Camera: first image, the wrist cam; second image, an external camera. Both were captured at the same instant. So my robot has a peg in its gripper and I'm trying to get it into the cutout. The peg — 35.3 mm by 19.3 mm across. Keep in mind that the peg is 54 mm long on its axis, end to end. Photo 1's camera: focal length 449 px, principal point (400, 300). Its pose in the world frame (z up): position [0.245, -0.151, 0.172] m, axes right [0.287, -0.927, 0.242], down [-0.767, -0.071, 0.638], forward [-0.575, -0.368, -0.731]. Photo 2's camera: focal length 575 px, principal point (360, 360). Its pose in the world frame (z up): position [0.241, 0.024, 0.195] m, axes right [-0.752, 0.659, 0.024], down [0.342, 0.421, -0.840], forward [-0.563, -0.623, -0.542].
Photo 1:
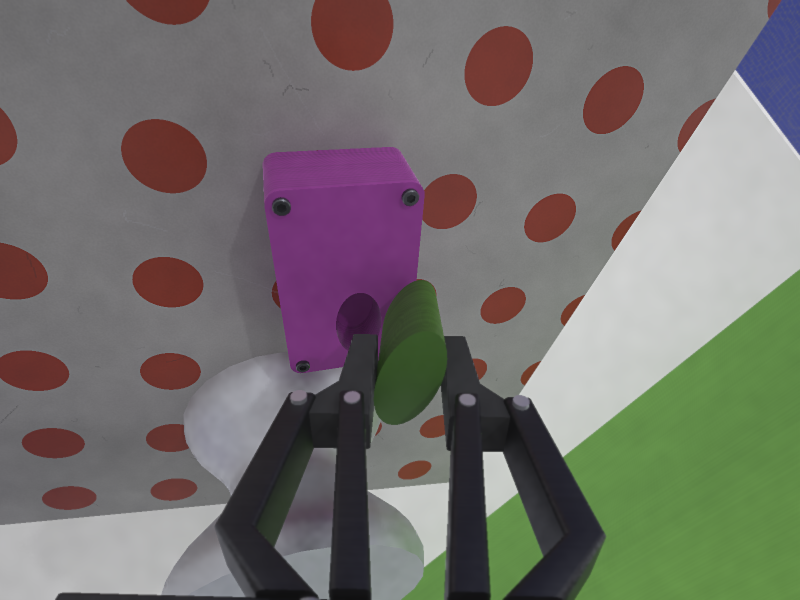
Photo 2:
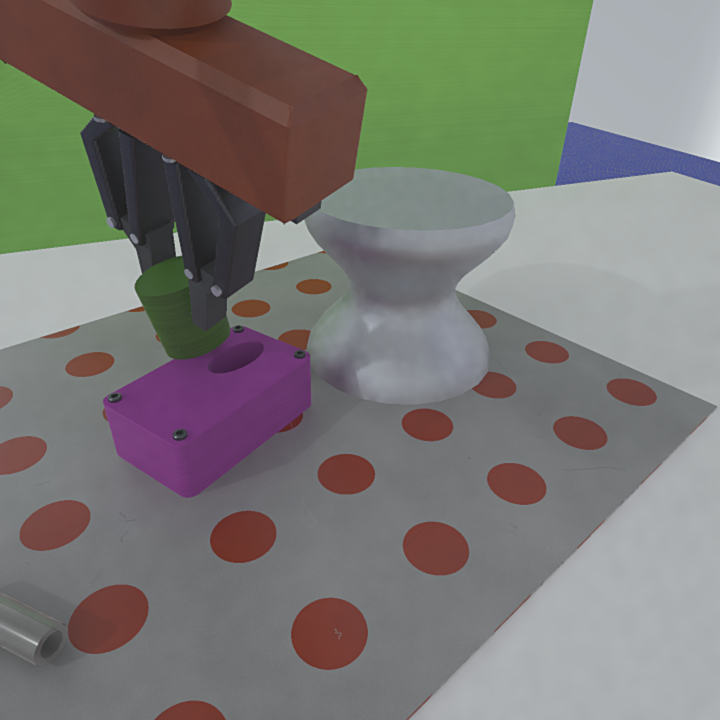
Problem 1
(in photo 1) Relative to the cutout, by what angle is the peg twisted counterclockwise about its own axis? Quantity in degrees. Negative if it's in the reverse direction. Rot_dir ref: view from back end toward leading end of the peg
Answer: -24
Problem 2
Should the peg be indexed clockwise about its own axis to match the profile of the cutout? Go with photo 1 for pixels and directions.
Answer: No
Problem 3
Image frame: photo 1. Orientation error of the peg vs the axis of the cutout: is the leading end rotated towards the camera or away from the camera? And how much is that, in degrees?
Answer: 25° away
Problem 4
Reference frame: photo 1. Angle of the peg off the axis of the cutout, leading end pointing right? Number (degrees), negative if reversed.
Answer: 9
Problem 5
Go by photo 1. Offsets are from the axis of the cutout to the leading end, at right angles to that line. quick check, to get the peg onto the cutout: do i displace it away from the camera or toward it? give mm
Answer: away from the camera, 1.0 mm
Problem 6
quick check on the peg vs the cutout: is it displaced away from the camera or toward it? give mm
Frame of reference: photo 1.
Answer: toward the camera, 1.0 mm
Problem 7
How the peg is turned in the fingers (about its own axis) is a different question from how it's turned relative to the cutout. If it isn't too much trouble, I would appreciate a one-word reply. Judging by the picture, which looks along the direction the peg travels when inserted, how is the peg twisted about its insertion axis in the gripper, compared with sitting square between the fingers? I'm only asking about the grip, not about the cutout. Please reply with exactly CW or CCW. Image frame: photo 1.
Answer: CW
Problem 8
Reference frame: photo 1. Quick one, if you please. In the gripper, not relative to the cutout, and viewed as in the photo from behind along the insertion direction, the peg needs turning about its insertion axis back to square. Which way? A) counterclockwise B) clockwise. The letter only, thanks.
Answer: A
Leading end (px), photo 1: (409, 317)
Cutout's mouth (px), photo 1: (358, 324)
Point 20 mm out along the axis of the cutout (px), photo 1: (367, 358)
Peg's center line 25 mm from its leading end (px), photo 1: (409, 341)
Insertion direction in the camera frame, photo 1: [-0.24, -0.64, 0.73]
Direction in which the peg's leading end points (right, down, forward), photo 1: [0.01, -0.33, 0.94]
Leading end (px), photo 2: (198, 340)
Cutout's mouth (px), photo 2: (236, 356)
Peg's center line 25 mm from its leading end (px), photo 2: (188, 312)
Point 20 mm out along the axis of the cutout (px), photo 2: (233, 323)
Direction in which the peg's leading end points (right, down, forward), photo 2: [-0.03, 0.51, 0.86]
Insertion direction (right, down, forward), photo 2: [-0.02, 0.84, 0.54]
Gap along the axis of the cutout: 5.9 mm
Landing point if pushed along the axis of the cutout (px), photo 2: (200, 349)
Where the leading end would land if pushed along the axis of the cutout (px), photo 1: (405, 308)
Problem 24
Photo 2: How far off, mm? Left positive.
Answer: 18.0 mm
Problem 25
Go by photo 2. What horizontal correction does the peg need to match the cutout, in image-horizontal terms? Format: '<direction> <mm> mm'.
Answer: right 18.0 mm
